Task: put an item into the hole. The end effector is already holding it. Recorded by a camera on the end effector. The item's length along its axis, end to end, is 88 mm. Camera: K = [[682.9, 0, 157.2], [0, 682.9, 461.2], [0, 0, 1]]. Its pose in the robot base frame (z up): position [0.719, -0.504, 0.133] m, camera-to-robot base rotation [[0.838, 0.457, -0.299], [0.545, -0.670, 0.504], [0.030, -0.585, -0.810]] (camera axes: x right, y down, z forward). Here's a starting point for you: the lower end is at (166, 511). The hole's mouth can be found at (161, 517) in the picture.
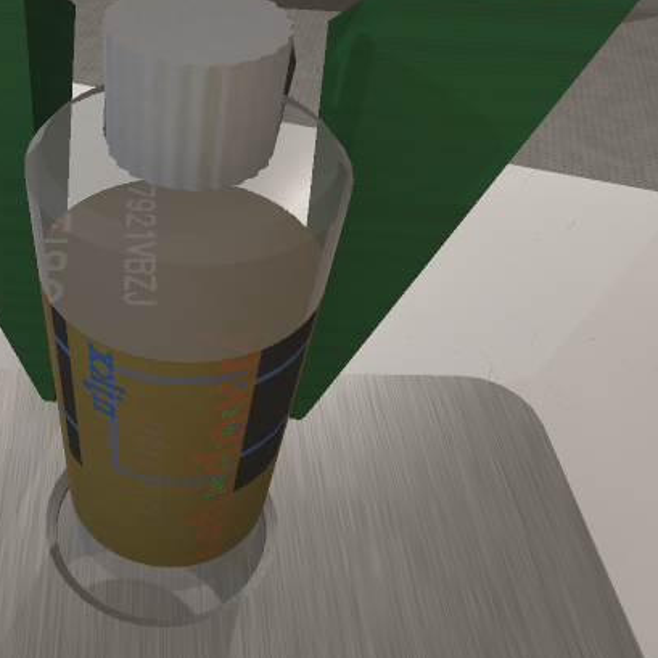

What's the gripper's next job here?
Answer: It's lined up and straight, so push it straight in.
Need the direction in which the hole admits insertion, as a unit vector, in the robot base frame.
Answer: [0.00, 0.00, -1.00]
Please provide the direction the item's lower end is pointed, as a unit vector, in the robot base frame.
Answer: [0.00, 0.00, -1.00]
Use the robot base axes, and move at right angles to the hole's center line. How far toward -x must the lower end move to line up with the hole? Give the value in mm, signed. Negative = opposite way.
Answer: 0
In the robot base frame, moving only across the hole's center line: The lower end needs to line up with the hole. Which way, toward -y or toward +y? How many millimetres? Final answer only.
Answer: -y, 1 mm
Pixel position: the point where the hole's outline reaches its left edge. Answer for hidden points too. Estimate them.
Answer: (56, 509)
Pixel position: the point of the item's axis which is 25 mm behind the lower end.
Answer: (171, 434)
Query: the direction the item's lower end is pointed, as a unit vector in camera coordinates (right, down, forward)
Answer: [-0.02, 0.59, 0.81]
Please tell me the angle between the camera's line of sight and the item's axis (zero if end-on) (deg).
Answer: 32°
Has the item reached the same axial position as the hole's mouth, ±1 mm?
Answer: Yes
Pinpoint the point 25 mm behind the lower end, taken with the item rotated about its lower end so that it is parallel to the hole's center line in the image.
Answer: (171, 434)
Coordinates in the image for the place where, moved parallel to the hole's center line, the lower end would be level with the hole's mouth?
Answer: (166, 512)
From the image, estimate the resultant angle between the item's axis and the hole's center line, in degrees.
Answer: 0°
